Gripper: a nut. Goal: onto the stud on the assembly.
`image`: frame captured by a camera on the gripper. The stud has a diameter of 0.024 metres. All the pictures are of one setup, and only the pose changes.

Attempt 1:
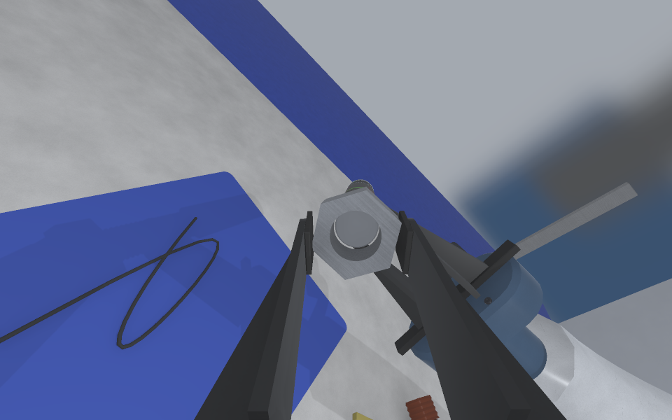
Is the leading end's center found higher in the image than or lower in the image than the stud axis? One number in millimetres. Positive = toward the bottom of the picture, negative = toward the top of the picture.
0.1

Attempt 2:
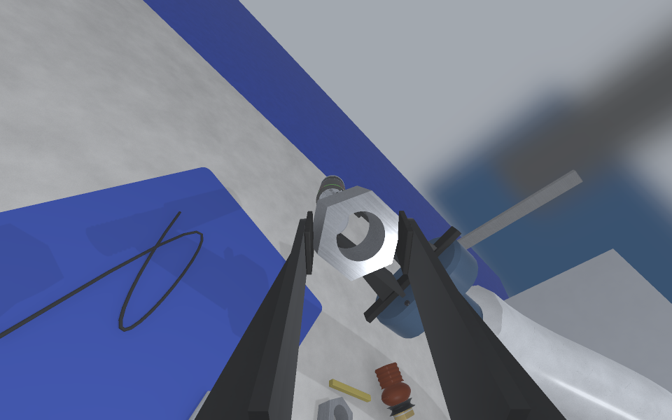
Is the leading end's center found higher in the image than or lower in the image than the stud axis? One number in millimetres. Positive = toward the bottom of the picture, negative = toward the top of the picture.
-5.9

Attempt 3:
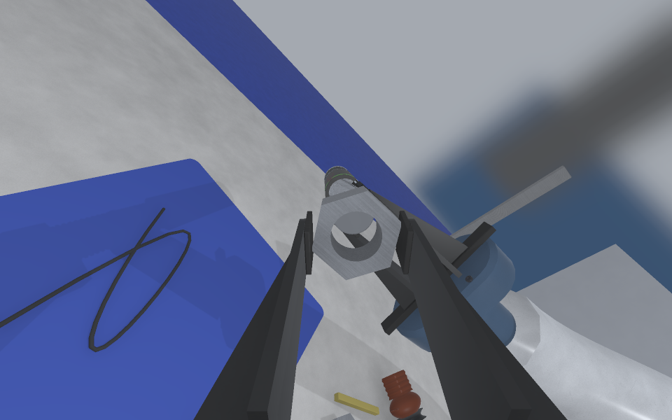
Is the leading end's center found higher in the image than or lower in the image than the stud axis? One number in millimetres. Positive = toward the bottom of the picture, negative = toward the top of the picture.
6.0
